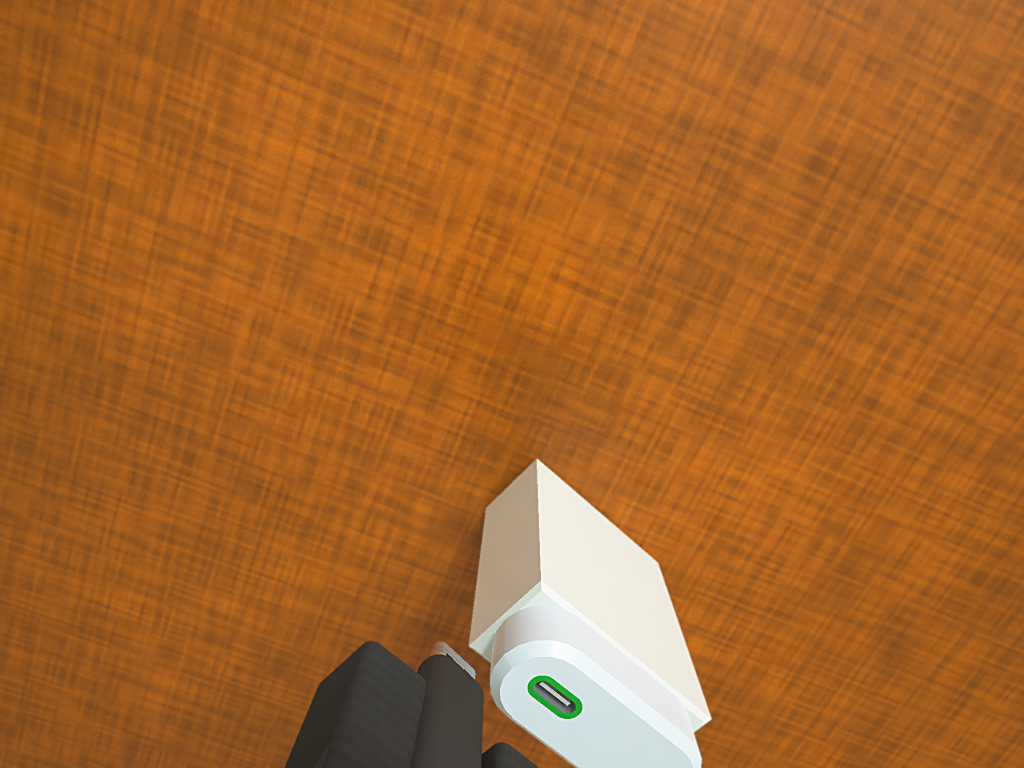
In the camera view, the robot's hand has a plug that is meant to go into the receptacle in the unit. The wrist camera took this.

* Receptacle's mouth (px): (555, 697)
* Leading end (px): (454, 660)
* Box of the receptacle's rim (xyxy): [534, 680, 575, 713]
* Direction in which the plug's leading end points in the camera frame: [-0.02, -0.06, 1.00]
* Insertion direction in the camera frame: [0.02, -0.30, 0.95]
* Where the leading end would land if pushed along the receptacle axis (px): (457, 638)

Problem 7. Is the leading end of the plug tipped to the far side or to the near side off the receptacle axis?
Far side

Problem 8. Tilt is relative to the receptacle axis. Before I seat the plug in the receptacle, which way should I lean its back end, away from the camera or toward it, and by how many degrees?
Away from the camera, by 14 degrees.

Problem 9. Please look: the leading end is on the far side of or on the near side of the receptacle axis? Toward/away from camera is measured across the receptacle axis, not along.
Near side

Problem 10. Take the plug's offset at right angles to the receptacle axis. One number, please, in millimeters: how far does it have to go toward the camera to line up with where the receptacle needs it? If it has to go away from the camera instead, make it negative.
-11.0 mm

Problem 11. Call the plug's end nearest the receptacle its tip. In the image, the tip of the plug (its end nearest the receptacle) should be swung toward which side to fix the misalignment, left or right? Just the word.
right
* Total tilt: 15°
